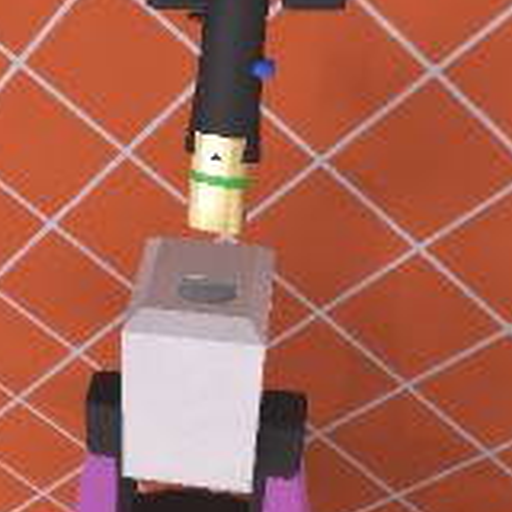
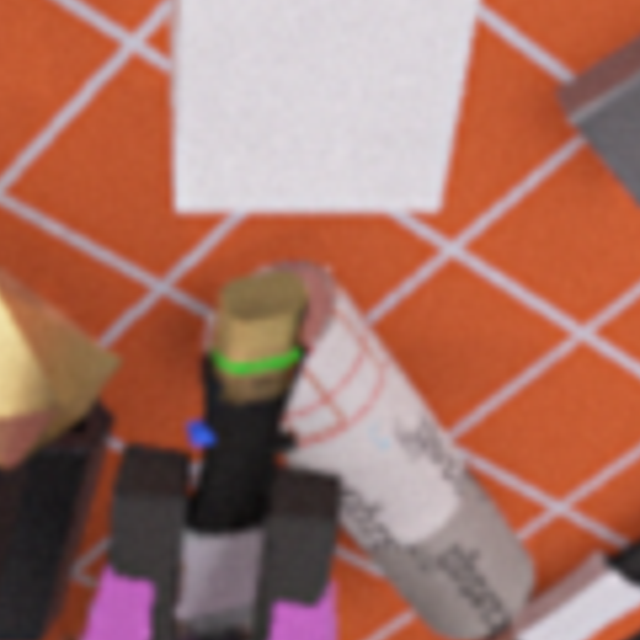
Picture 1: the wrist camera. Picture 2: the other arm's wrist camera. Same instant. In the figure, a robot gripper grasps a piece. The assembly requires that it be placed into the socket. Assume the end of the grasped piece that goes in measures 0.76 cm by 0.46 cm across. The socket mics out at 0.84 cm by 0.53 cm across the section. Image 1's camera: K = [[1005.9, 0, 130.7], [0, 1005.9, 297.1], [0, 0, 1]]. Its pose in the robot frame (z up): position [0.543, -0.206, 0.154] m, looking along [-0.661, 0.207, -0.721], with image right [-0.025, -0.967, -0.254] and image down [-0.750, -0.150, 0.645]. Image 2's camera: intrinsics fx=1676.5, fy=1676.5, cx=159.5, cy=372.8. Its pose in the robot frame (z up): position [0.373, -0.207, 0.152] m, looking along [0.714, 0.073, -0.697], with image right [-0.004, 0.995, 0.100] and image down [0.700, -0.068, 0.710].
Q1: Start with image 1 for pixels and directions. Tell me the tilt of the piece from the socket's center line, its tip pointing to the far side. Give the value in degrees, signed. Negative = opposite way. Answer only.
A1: -9
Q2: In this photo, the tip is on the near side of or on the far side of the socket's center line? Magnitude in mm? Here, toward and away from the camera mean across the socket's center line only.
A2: 2 mm to the near side
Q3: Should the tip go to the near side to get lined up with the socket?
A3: no
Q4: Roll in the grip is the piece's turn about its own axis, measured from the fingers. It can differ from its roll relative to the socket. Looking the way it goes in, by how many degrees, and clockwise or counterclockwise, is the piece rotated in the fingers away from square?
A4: It's rotated 23° clockwise away from square.
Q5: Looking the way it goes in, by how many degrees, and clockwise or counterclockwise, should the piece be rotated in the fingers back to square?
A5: It should be rotated 23° counterclockwise back to square.
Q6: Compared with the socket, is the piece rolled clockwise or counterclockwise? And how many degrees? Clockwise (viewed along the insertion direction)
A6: 12 degrees clockwise
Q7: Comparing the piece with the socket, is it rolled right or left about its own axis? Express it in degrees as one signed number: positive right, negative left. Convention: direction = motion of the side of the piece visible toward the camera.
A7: -12
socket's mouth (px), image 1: [206, 290]
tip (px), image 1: [215, 225]
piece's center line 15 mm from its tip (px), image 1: [226, 110]
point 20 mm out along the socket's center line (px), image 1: [212, 161]
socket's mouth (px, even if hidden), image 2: [285, 164]
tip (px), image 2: [264, 296]
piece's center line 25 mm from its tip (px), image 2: [240, 446]
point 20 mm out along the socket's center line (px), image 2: [269, 338]
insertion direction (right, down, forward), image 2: [0.01, -0.65, -0.76]
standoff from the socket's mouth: 12 mm
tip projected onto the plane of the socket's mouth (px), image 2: [274, 185]
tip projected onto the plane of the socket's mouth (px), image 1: [211, 301]
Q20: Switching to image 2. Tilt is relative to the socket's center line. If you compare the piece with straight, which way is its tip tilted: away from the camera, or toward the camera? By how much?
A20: Toward the camera, 9 degrees
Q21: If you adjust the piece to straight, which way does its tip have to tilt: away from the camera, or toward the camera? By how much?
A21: Away from the camera, 9 degrees
